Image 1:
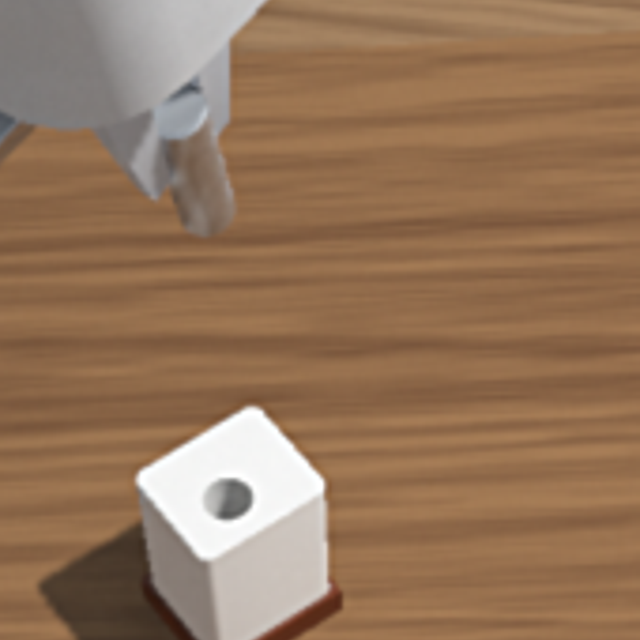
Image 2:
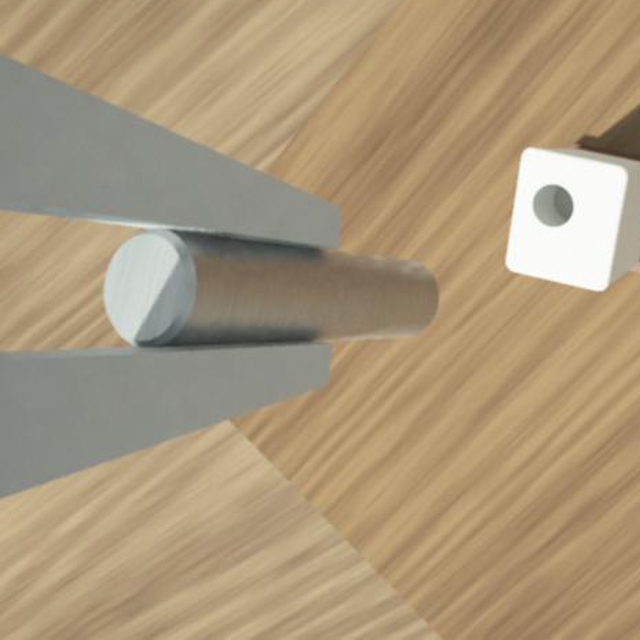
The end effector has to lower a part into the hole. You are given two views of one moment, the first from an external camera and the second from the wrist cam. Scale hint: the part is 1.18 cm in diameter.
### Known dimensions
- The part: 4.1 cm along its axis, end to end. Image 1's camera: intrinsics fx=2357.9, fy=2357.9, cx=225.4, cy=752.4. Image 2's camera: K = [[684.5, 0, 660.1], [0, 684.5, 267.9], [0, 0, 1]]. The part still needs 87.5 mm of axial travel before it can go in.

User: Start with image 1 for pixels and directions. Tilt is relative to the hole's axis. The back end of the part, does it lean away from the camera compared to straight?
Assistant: No
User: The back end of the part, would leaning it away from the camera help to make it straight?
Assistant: Yes
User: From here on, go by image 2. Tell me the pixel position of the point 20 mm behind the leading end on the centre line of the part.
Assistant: x=308, y=294
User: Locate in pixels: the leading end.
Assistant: x=408, y=298
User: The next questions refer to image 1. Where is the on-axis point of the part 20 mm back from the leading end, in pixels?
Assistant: x=192, y=163
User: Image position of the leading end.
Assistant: x=207, y=211
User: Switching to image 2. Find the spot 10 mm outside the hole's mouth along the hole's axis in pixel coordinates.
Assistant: x=540, y=208
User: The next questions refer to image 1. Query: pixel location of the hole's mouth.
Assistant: x=227, y=499
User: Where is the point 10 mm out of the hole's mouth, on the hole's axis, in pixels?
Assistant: x=225, y=474
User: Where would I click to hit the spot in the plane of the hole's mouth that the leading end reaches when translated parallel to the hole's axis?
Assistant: x=233, y=464
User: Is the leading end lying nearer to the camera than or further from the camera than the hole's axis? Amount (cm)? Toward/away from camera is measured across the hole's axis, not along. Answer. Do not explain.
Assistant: 0.97 cm further
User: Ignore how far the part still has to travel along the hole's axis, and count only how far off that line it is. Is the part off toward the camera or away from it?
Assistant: away
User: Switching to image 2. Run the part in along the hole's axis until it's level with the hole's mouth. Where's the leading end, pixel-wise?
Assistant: x=574, y=234
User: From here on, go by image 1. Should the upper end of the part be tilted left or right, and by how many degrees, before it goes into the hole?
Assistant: Right, 6 degrees
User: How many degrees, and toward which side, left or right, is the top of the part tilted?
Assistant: 6 degrees, left
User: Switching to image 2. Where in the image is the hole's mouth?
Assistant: x=553, y=205
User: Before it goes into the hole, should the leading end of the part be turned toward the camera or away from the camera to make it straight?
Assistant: away
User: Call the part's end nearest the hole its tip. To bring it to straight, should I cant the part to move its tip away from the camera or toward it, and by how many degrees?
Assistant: Tip away from the camera, 3°
